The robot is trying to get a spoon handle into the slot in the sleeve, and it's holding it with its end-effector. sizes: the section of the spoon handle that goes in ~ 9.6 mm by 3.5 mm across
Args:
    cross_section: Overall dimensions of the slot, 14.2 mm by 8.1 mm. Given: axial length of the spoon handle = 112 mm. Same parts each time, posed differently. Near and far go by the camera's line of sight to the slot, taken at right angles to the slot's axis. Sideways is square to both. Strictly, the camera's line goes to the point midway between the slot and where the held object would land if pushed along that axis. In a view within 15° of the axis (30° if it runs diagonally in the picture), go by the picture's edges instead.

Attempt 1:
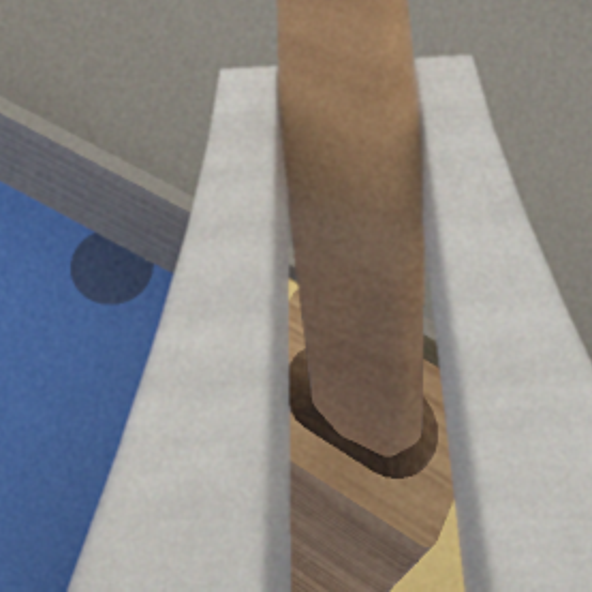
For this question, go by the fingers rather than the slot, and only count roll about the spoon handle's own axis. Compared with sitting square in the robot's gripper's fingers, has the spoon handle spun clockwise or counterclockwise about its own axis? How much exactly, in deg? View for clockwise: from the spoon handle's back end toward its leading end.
Clockwise, 29°
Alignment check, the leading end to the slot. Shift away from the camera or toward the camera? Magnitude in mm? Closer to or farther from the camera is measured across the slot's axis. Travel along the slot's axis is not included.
Away, 1.9 mm
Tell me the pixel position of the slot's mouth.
(360, 407)

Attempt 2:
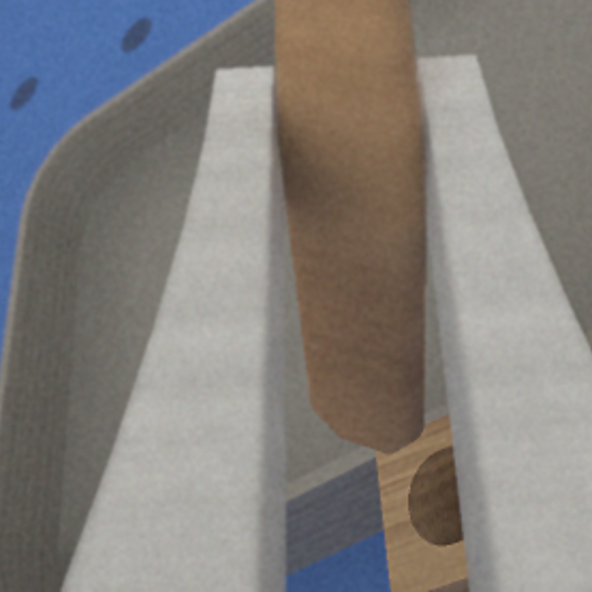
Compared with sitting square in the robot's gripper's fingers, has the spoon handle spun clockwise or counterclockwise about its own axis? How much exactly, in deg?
Clockwise, 22°
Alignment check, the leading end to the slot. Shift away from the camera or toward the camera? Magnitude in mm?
Toward, 2.2 mm
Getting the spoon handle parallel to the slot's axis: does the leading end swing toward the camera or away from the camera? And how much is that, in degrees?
Toward, 26°
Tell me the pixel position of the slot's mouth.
(474, 484)

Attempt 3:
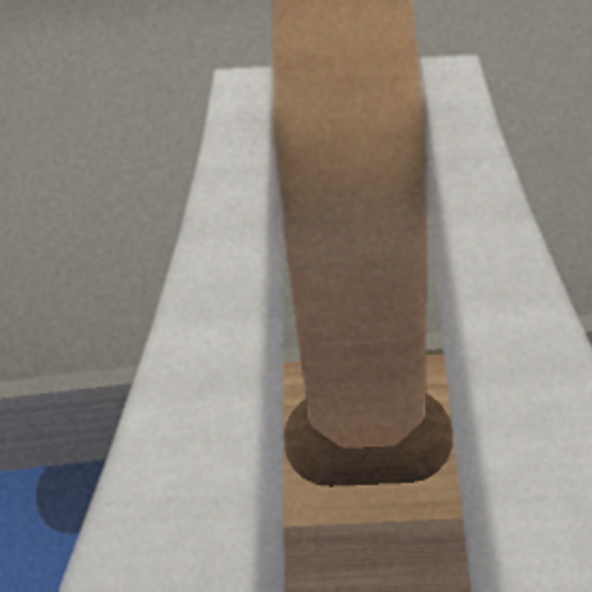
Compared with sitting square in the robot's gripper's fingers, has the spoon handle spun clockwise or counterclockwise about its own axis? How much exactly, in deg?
0°
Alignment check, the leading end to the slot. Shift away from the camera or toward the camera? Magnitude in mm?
0.0 mm
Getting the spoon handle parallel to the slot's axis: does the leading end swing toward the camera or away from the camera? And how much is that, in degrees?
0°
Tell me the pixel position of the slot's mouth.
(368, 435)

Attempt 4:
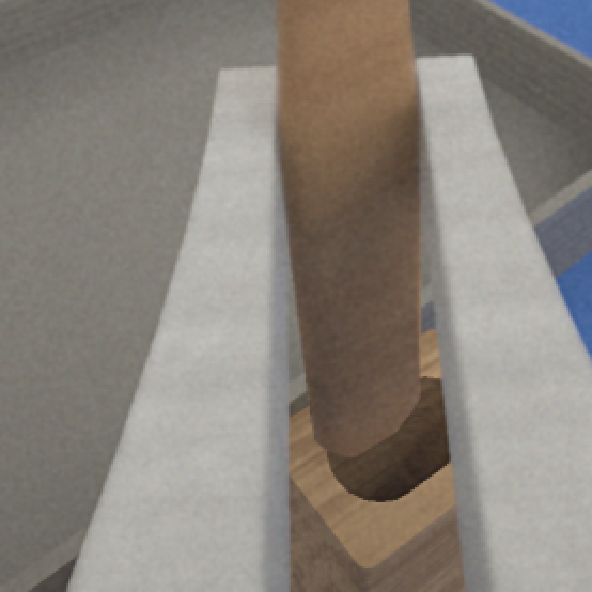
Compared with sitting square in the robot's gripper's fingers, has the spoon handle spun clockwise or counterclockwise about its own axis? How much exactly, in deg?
Counterclockwise, 27°
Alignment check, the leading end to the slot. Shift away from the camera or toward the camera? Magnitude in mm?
Away, 1.0 mm
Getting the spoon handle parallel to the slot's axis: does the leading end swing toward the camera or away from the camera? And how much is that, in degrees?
Toward, 10°
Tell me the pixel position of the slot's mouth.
(403, 435)

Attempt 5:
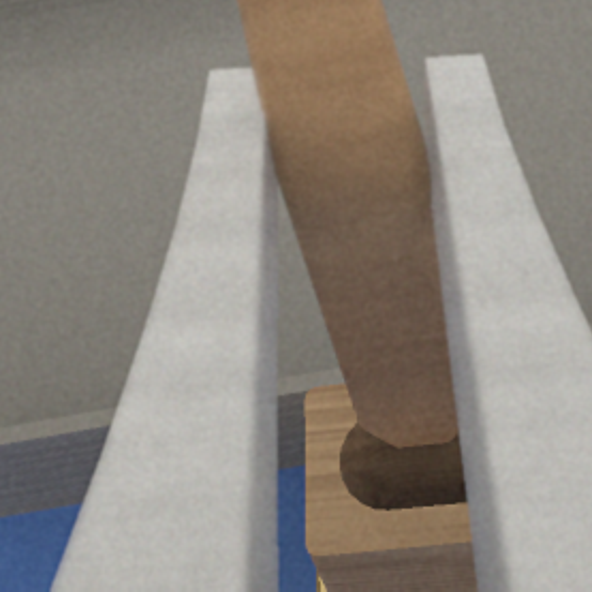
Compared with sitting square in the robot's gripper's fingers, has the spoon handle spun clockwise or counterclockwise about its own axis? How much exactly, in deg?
0°
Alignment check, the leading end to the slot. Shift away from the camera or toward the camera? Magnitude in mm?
Toward, 1.8 mm
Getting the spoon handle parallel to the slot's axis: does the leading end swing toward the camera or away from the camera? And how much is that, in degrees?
0°
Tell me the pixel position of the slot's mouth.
(424, 454)

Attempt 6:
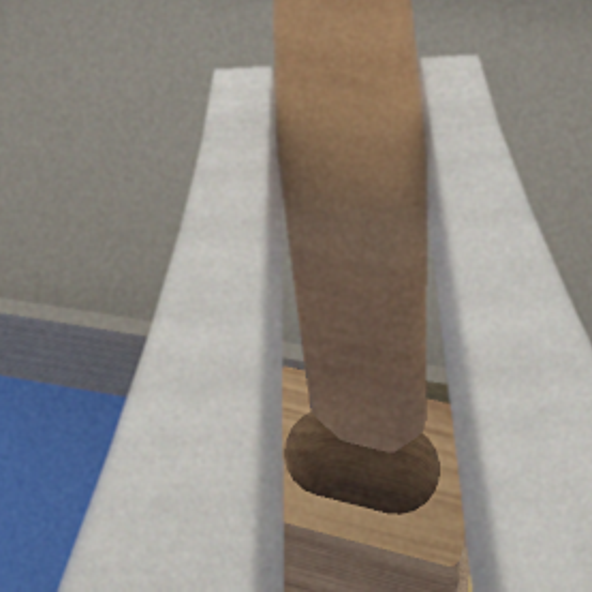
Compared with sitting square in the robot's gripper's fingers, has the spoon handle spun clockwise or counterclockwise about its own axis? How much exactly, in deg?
Clockwise, 17°
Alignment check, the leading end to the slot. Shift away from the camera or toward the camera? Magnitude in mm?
Away, 2.0 mm
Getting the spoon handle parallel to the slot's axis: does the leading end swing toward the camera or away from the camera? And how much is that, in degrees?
0°
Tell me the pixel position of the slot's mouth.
(361, 458)

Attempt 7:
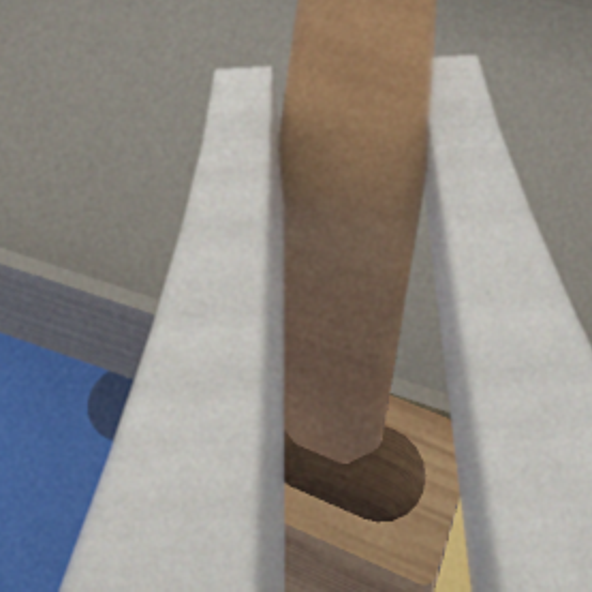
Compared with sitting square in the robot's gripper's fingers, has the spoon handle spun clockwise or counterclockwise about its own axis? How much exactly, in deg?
Clockwise, 23°
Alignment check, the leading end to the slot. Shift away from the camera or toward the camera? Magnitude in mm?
Away, 0.7 mm
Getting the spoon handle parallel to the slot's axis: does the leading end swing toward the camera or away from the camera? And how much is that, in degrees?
0°
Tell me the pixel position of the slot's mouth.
(344, 457)

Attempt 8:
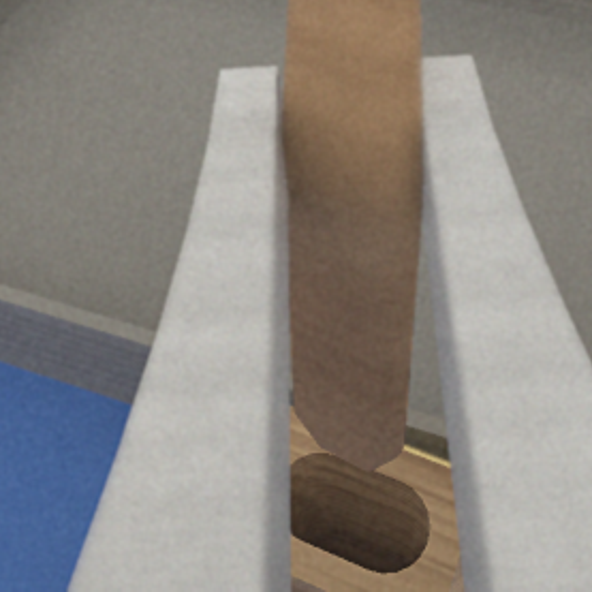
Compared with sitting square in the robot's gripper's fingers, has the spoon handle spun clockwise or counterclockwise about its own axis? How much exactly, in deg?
Clockwise, 29°
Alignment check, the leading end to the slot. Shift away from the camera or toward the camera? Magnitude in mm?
Away, 0.1 mm
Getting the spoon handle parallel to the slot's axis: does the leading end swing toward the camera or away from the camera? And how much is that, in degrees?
0°
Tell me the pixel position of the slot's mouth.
(351, 510)
